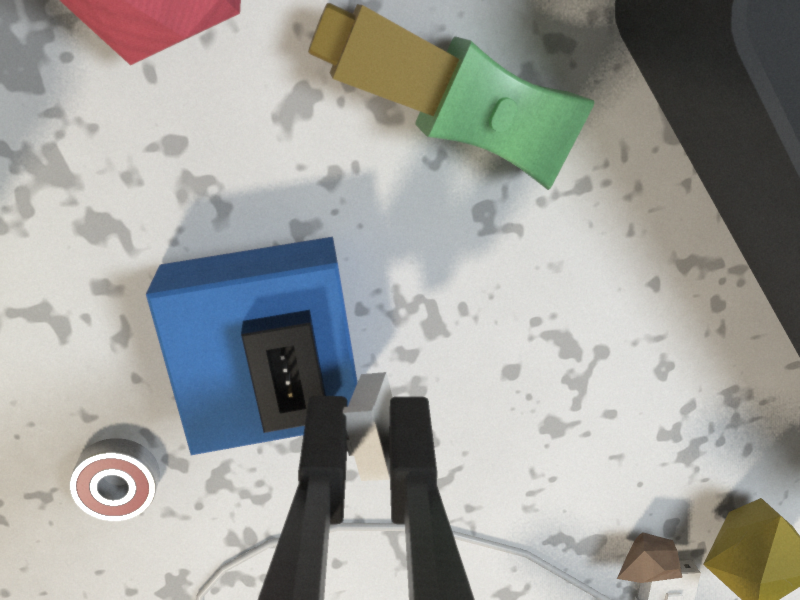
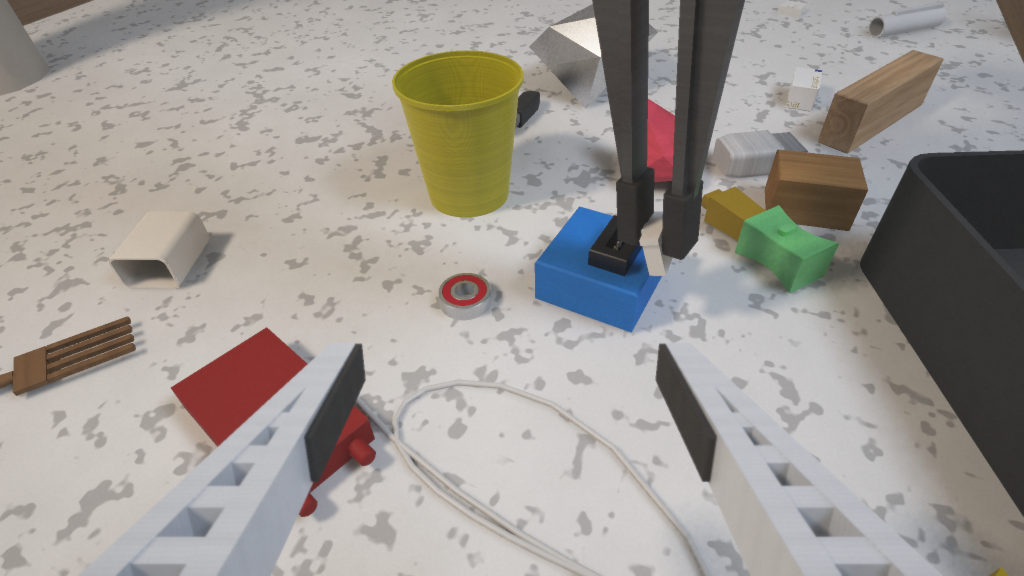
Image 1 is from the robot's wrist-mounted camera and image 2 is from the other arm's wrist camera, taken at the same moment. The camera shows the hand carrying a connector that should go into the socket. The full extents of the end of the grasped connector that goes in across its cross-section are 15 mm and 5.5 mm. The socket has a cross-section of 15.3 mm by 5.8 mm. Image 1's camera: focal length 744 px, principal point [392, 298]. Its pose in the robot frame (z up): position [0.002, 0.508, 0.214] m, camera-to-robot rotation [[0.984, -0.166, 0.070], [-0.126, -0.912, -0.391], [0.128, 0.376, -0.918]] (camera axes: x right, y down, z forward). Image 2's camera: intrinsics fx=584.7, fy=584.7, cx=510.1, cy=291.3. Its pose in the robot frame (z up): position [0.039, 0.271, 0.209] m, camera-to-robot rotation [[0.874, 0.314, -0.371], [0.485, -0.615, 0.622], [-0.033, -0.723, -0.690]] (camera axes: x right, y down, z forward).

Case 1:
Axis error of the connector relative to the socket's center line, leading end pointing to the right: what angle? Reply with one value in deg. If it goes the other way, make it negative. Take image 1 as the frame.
18
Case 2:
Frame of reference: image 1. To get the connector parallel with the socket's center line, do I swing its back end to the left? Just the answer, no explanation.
No
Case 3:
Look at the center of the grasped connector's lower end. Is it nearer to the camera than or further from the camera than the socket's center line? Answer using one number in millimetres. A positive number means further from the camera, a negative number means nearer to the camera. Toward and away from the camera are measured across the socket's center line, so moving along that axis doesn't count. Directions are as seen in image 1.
7.3
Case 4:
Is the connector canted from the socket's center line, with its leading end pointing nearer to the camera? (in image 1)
Yes
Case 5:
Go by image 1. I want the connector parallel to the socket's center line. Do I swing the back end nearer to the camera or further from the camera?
Nearer
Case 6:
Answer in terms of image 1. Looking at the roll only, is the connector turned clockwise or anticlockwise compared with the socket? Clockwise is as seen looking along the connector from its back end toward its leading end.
Anticlockwise
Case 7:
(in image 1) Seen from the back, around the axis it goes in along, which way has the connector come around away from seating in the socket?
Counterclockwise
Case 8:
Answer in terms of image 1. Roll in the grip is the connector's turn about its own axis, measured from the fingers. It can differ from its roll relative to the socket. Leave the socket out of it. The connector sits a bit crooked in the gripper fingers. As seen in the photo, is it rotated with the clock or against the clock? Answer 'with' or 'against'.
against
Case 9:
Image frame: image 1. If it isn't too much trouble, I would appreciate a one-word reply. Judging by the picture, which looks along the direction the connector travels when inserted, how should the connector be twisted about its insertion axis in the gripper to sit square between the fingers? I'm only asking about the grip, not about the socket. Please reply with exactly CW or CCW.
CW
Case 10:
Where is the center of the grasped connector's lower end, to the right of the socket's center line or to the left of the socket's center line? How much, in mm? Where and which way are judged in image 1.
19.3 mm right
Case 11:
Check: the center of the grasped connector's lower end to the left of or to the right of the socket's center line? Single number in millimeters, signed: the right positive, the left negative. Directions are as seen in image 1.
19.3
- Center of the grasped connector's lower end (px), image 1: [381, 402]
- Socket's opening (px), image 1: [286, 380]
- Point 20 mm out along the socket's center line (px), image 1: [286, 432]
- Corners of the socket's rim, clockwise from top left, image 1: [265, 350], [293, 345], [306, 408], [279, 413]
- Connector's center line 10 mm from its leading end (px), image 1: [371, 430]
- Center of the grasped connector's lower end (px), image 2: [663, 262]
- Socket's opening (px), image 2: [620, 236]
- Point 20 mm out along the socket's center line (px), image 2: [625, 190]
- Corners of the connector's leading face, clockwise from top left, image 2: [660, 249], [676, 249], [666, 276], [649, 276]
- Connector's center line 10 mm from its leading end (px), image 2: [657, 238]
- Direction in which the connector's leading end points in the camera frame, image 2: [0.33, 0.76, 0.56]
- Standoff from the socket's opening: 1.4 mm
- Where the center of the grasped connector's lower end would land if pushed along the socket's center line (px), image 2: [662, 265]
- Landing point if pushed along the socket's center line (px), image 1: [380, 398]
